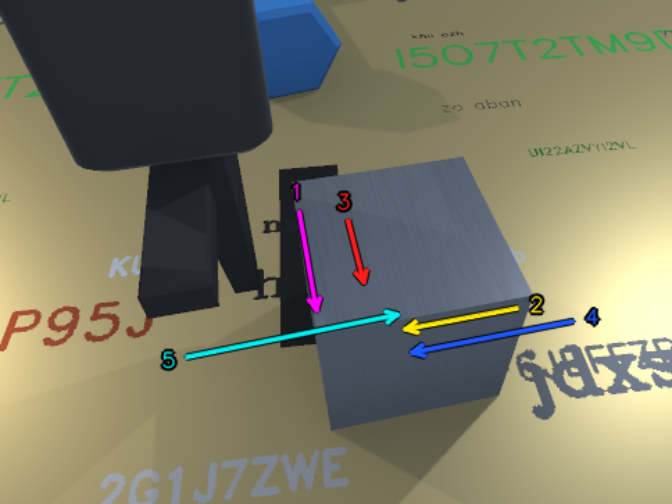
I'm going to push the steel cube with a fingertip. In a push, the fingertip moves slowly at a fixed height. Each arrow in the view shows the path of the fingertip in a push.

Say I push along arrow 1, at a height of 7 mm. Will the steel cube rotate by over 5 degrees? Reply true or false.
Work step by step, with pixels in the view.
The push goes from (299, 211) to (316, 309).
In the view, it goes mostly down.
The center of mass is at (397, 291). Projected to the push's height, it's at (396, 328).
The push's line passes left of the center of mass.
Pushing down, left of the center of mass, turns it counterclockwise.
Answer: true
